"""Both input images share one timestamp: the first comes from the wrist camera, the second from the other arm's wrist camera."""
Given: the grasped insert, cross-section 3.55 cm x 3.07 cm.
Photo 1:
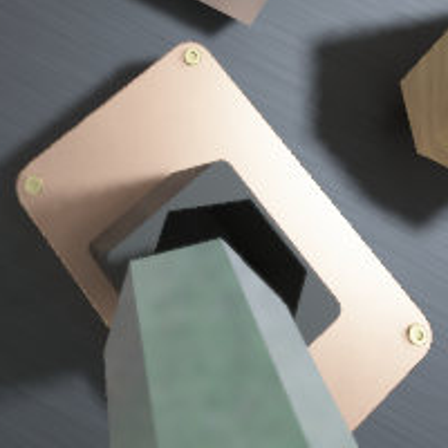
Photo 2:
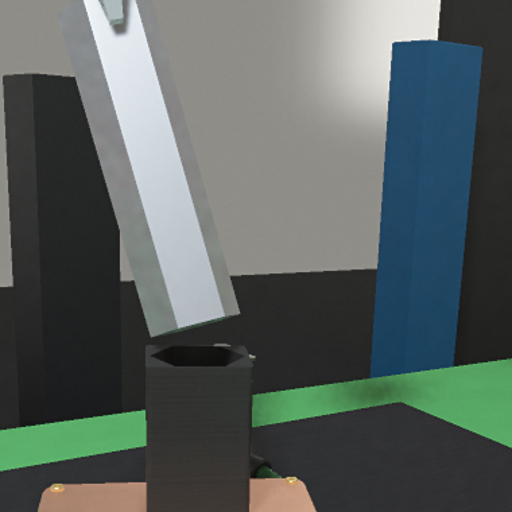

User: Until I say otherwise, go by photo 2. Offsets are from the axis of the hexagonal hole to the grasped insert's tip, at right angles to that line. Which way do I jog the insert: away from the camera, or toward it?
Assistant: toward

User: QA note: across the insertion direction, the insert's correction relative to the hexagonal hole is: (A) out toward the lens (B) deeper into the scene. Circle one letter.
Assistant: A

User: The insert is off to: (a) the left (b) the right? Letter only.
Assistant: a

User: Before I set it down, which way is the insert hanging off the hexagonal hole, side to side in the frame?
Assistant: Left

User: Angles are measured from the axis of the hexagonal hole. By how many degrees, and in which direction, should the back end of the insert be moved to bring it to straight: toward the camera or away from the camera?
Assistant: 15°, toward the camera

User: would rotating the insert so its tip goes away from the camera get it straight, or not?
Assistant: yes

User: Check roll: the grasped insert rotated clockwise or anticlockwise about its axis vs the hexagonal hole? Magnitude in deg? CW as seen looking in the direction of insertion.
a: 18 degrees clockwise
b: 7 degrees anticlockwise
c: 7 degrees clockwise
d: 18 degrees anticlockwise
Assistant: b

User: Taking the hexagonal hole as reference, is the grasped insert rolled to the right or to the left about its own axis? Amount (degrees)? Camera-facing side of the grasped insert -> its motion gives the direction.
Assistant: 7 degrees right
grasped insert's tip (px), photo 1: (194, 327)
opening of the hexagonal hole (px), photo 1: (223, 284)
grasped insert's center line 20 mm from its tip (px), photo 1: (213, 394)
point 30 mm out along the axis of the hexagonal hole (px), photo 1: (262, 300)
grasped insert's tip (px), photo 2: (196, 325)
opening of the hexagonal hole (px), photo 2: (198, 355)
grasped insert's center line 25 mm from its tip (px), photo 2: (178, 262)
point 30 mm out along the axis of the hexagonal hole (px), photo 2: (198, 276)
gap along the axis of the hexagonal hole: 9.3 mm
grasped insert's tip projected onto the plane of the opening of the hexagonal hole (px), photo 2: (196, 349)
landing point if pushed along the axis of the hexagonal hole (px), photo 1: (186, 321)

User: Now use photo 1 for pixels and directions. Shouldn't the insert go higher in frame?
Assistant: Yes

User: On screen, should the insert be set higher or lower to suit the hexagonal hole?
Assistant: higher
